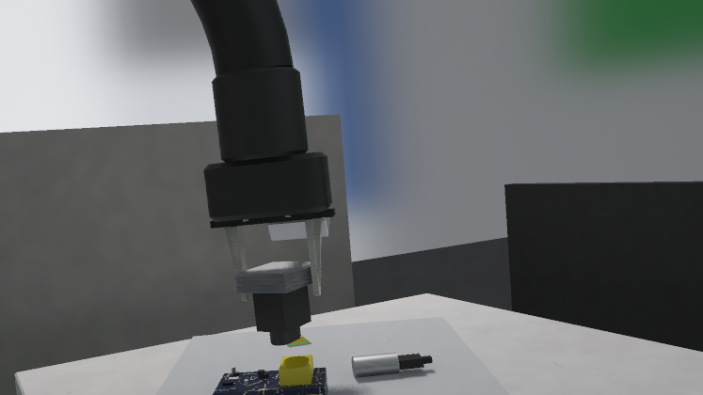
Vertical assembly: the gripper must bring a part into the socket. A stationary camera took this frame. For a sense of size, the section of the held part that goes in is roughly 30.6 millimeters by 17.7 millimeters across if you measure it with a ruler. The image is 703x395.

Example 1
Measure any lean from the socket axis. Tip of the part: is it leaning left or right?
Right.
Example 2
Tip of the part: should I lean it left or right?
Left.
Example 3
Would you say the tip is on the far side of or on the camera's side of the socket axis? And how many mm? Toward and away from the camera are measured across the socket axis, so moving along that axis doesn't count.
Can't tell exactly from this view: somewhere between 5 mm to the camera's side and 8 mm to the far side. I'd look again from closer, or from another side.
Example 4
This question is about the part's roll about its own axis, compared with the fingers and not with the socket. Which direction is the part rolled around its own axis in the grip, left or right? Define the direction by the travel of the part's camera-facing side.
left
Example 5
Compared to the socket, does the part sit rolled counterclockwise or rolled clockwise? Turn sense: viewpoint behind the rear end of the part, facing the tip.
clockwise
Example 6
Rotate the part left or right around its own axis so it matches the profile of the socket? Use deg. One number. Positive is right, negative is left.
29.7
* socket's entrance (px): (296, 362)
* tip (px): (286, 340)
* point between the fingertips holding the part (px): (281, 297)
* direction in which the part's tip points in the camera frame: [0.11, 0.99, 0.08]
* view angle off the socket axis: 74.0 deg
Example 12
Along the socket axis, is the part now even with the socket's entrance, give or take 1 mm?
no
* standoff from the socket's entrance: 18 mm
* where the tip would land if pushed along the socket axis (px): (288, 362)
